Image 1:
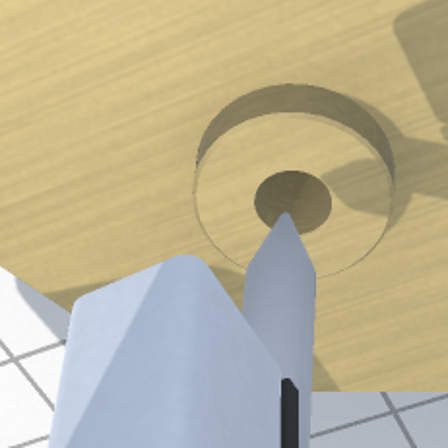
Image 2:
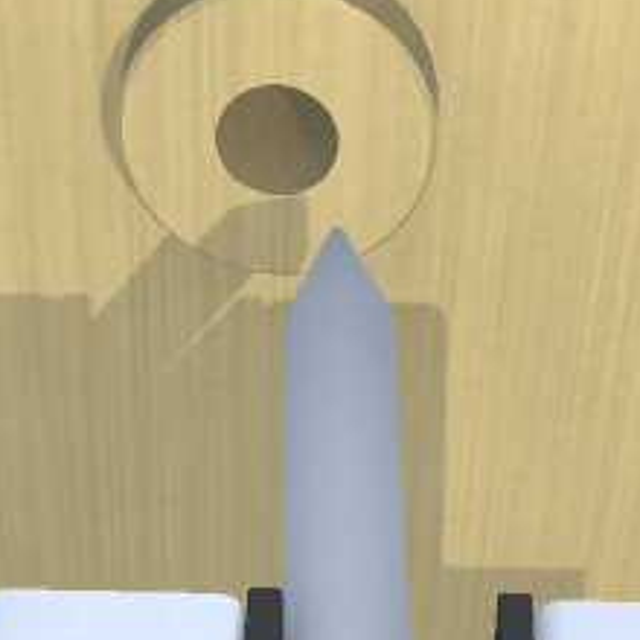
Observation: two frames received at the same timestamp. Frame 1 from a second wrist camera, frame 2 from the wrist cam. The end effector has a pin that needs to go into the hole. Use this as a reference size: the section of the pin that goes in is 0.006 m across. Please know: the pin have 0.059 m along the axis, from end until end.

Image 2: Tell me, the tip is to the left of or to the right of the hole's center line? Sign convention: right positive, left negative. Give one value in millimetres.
3.8

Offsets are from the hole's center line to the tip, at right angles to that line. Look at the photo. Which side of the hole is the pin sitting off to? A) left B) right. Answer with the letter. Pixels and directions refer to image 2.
B

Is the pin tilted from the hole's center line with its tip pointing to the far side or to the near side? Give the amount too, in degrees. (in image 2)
near side, 1°

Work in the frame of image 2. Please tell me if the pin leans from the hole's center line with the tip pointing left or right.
left

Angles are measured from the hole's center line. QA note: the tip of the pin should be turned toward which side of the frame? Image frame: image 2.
Right

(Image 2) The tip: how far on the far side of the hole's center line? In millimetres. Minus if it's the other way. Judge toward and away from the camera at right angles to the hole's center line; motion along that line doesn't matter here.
1.2

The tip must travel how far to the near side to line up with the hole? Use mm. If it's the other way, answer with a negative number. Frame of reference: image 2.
1.2
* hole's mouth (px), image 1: (293, 203)
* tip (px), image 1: (285, 216)
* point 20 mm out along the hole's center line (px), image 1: (284, 342)
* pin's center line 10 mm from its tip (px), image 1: (280, 284)
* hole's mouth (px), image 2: (277, 141)
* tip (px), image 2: (337, 233)
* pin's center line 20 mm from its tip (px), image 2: (341, 453)
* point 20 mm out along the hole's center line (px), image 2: (261, 334)
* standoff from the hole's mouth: 7.7 mm
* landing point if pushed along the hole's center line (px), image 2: (339, 164)
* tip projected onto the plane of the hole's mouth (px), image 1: (289, 167)
